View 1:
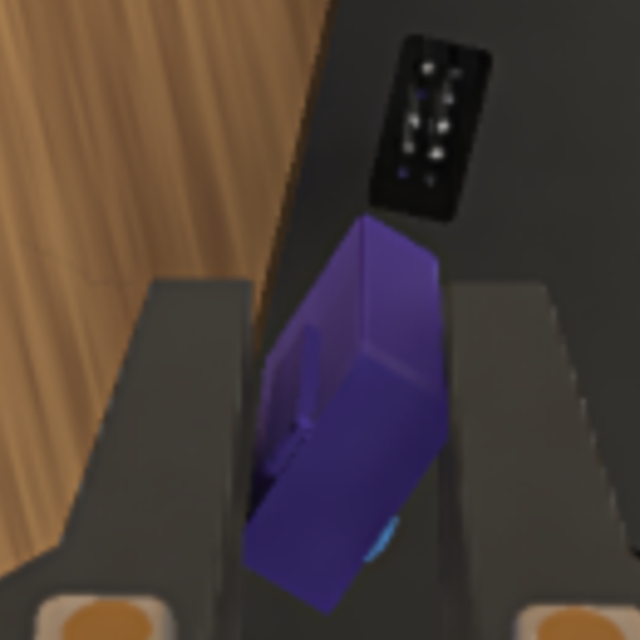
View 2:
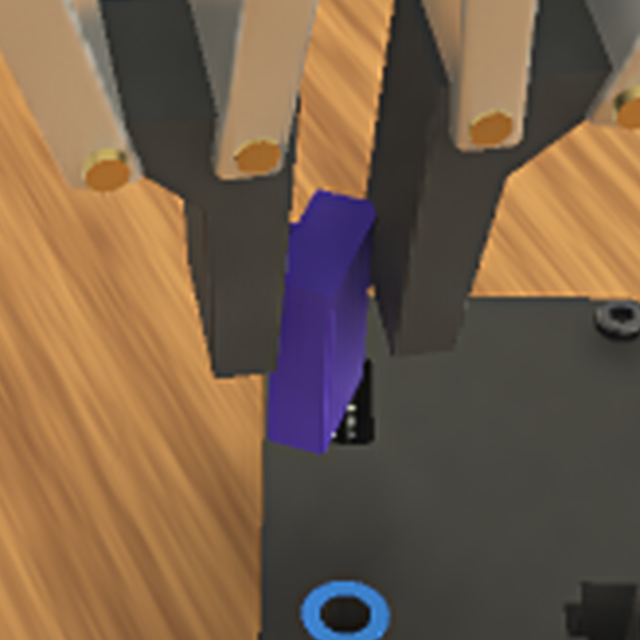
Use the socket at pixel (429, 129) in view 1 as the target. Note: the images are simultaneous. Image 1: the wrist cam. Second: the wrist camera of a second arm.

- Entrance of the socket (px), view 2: (342, 399)
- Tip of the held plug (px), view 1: (351, 310)
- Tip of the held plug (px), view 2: (315, 406)
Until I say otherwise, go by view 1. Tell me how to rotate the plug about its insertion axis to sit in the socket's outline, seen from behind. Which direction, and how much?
Counterclockwise, 19 degrees
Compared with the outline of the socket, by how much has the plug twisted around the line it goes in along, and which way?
Clockwise, 19°.
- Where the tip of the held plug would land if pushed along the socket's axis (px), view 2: (311, 469)
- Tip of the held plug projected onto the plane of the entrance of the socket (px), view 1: (352, 254)
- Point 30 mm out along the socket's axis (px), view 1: (442, 271)
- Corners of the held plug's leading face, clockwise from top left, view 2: (307, 358), (364, 373), (323, 457), (265, 441)
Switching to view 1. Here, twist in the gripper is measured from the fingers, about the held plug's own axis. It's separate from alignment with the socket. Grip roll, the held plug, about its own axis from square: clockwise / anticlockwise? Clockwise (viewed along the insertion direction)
Clockwise
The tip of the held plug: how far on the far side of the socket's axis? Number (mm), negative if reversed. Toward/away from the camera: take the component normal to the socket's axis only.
11.3
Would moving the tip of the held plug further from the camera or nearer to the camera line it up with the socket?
Nearer
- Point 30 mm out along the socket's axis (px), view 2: (354, 223)
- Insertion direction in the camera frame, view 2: [0.05, 0.64, 0.76]
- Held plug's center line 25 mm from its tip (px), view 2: (324, 252)
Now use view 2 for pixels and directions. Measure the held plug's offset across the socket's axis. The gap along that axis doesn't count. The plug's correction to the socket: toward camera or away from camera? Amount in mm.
Away from camera, 12.9 mm.
